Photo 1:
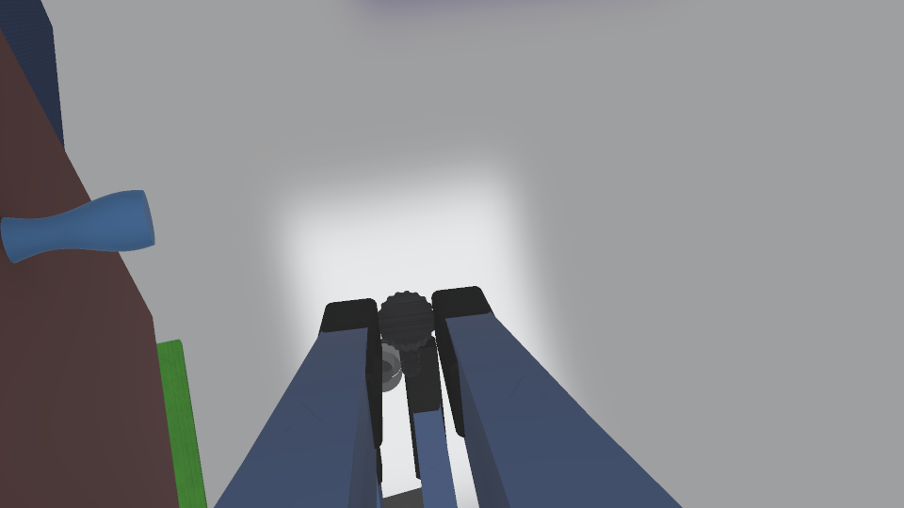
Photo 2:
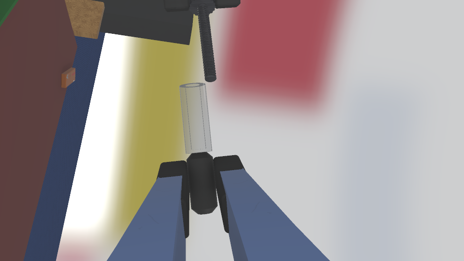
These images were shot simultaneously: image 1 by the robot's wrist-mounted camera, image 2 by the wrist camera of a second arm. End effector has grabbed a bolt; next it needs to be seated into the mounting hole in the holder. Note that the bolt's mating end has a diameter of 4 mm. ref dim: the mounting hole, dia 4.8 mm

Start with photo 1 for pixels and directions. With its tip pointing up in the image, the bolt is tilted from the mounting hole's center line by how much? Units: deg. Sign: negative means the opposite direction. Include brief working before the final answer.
Tip at [411, 368]
30 mm back along its center line: [406, 324]
If it were straight, that would be at [413, 388]
The difference has a component of 63.0 px up in the image
At about 5.95 px/mm, that's 63.0 / 5.95 = 10.6 mm
Its rear end leans asin(10.6 / 30) = 21° that way, so its tip points down in the image
Final answer: -21

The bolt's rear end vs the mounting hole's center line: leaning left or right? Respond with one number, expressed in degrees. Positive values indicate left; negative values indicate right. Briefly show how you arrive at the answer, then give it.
Tip at [411, 368]
30 mm back along its center line: [406, 324]
If it were straight, that would be at [413, 388]
The difference has a component of 6.3 px left
At about 5.94 px/mm, that's 6.3 / 5.94 = 1.1 mm
Its rear end leans asin(1.1 / 30) = 2° that way, so its tip points right
Final answer: +2

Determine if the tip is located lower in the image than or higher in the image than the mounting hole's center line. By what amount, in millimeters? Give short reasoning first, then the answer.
Tip at [411, 368], mounting hole at [381, 371]
Gap along the axis ≈ 1.4 mm
Pushed straight in, it lands at [410, 367]
Its miss has a component of 4.0 px up in the image
Scale that way ≈ 4.79 px/mm
Offset = 4.0 / 4.79 = 0.8 mm
Final answer: Higher, 0.8 mm

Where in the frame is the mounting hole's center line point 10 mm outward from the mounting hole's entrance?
[380, 377]

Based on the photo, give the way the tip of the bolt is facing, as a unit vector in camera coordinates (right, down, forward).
[-0.02, 0.39, 0.92]

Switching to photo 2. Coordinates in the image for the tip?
[210, 79]

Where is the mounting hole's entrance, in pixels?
[192, 85]

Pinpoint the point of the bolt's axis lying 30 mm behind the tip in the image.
[202, 7]

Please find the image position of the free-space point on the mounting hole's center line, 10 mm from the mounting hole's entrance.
[189, 54]

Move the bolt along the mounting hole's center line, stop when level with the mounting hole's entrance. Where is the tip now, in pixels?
[211, 83]
